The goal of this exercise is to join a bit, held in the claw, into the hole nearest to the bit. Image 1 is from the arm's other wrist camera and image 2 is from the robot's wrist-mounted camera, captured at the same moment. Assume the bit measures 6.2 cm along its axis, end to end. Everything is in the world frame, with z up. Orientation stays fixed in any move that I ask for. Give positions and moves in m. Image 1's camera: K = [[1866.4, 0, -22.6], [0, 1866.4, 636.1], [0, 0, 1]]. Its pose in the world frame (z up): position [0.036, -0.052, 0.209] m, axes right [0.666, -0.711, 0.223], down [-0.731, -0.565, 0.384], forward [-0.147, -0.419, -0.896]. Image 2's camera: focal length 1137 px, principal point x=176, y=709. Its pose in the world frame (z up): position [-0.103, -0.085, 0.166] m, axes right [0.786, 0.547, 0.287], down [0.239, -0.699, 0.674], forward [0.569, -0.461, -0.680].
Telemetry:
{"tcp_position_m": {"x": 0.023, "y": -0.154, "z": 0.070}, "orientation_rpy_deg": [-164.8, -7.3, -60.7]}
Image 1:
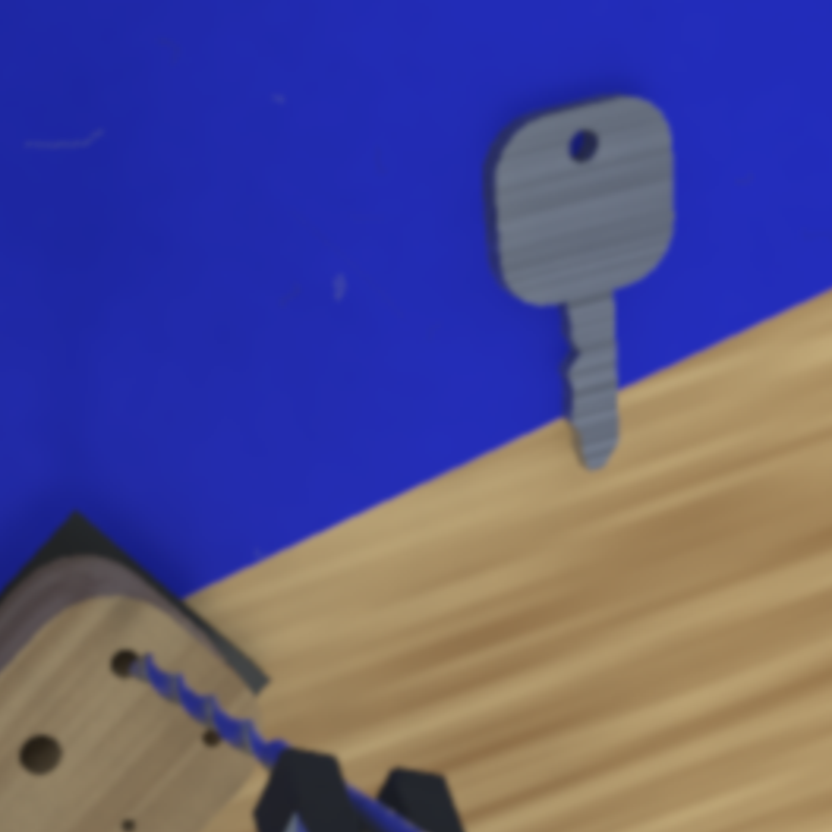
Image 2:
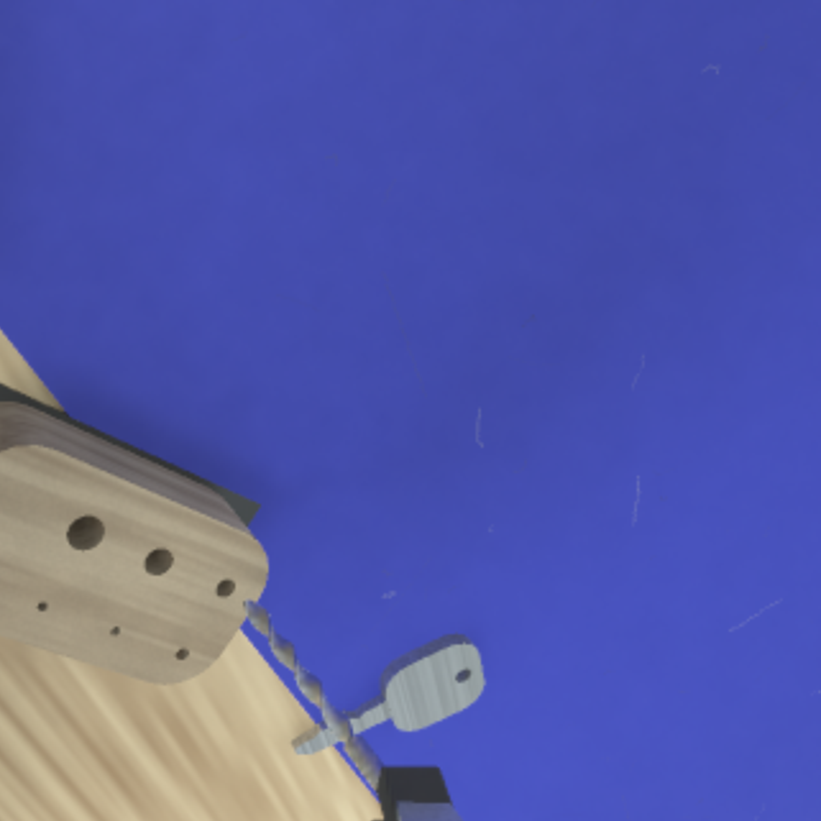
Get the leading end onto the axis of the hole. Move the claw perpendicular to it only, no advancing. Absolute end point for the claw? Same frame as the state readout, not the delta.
{"x": 0.021, "y": -0.155, "z": 0.070}
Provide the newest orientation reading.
[-164.8, -7.3, -60.7]
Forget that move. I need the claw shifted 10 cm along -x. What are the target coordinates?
{"x": -0.077, "y": -0.154, "z": 0.070}
